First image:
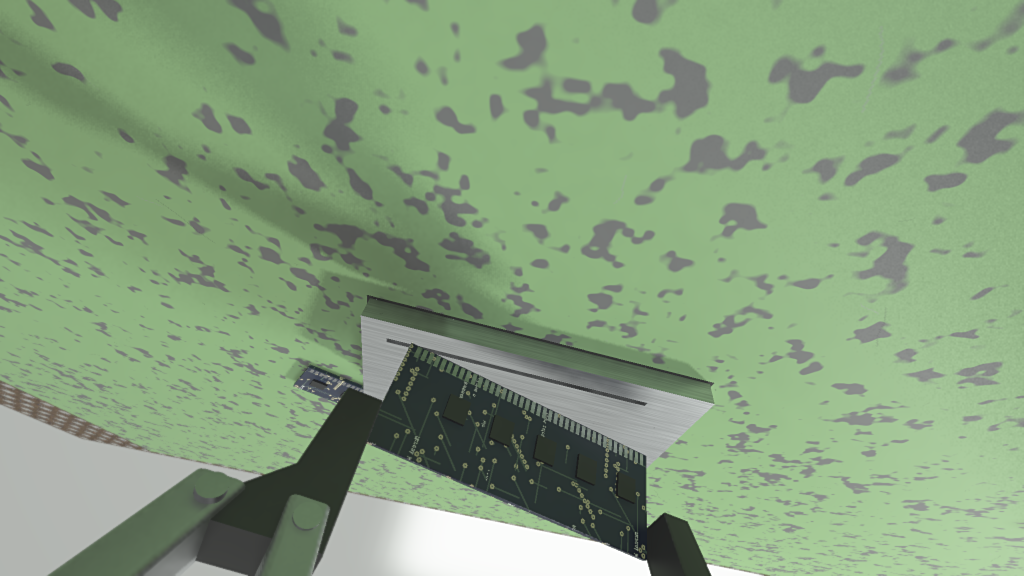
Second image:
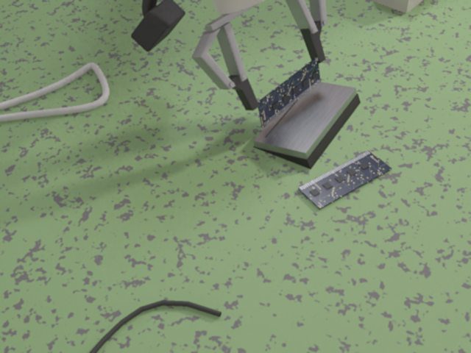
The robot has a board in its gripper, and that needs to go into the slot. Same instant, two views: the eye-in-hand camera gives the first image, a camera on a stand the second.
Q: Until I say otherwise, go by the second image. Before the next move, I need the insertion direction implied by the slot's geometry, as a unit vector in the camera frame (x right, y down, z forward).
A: [0.18, 0.75, 0.64]

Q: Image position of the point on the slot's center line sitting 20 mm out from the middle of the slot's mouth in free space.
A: [283, 95]

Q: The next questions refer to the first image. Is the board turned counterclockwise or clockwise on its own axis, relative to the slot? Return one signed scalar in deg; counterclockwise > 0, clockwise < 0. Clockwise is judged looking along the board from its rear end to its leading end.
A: -15

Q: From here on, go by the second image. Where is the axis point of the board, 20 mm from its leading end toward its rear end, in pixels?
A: [289, 87]

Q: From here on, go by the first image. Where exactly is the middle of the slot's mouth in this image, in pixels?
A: [518, 372]

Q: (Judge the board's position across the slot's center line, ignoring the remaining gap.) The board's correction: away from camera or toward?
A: Toward the camera.

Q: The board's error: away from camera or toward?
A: Away from the camera.

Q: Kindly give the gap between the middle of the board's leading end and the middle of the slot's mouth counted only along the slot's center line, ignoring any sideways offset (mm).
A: 6.8

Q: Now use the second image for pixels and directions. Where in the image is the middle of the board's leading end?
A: [292, 103]

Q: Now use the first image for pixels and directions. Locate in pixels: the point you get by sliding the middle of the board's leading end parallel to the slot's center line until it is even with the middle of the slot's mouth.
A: [536, 384]

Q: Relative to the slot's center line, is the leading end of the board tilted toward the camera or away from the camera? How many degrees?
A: 1 deg toward

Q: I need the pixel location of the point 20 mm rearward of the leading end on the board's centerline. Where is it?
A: [521, 466]

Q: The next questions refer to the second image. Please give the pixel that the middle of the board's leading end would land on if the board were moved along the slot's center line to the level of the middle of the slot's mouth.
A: [292, 109]

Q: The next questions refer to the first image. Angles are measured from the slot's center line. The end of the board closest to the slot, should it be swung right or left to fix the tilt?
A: It should be swung left.

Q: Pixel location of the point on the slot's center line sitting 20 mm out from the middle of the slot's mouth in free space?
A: [509, 432]

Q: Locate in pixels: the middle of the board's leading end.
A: [534, 403]

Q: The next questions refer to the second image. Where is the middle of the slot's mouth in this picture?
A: [286, 112]
